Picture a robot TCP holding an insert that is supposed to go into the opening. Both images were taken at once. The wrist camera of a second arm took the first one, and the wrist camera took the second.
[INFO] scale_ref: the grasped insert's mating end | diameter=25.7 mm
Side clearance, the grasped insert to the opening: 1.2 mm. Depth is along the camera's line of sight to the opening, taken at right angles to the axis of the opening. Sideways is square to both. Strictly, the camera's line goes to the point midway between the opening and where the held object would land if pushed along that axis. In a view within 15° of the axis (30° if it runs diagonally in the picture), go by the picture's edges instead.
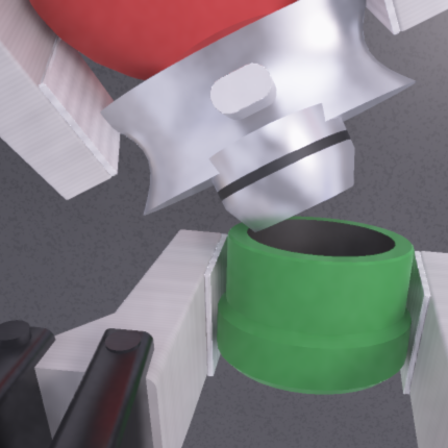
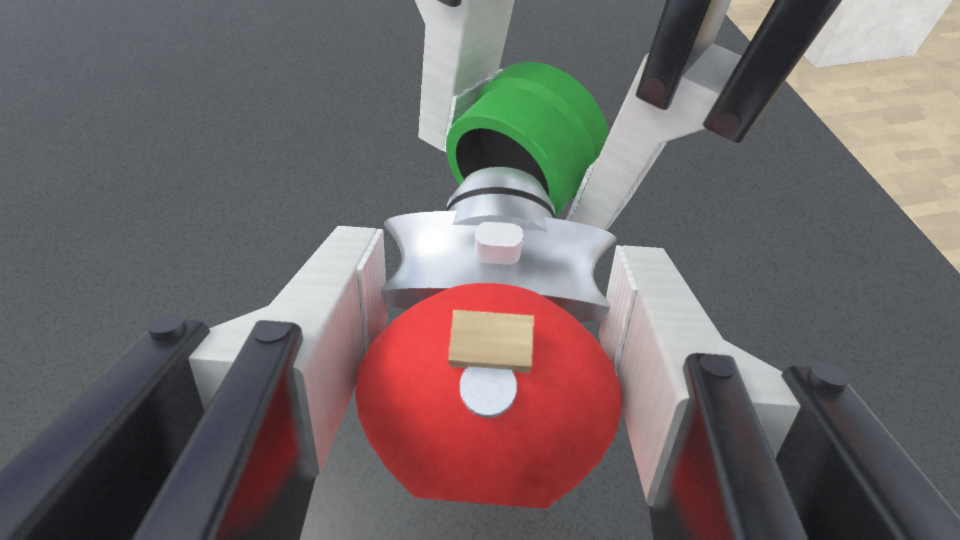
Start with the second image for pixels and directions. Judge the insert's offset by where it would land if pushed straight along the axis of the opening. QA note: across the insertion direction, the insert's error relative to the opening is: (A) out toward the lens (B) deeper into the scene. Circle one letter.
A
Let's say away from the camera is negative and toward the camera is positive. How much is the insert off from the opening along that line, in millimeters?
+2.8 mm
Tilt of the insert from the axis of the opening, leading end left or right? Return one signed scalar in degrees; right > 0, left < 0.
-31
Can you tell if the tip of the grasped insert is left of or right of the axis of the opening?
Right
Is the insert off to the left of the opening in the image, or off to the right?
It's off to the right.
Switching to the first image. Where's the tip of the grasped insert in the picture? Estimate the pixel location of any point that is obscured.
(304, 208)
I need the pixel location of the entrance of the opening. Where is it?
(321, 235)
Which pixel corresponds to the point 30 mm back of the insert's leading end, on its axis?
(230, 51)
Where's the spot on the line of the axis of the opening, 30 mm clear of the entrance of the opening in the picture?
(336, 65)
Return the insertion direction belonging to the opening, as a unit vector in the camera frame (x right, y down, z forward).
[-0.08, 0.95, 0.32]
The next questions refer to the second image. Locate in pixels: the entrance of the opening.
(500, 176)
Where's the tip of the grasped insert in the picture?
(502, 191)
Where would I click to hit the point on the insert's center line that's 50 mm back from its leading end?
(487, 398)
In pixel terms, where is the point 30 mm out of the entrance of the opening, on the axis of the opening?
(428, 256)
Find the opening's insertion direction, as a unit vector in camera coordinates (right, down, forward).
[0.56, -0.68, 0.47]
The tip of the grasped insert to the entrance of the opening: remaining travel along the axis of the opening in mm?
5.2 mm
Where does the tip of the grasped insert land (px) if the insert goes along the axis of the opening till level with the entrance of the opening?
(513, 179)
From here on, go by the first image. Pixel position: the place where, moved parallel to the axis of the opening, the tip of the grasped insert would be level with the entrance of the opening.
(301, 236)
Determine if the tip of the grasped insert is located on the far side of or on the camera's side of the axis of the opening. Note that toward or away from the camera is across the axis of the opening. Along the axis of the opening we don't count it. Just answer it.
Camera's side
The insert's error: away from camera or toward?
Toward the camera.
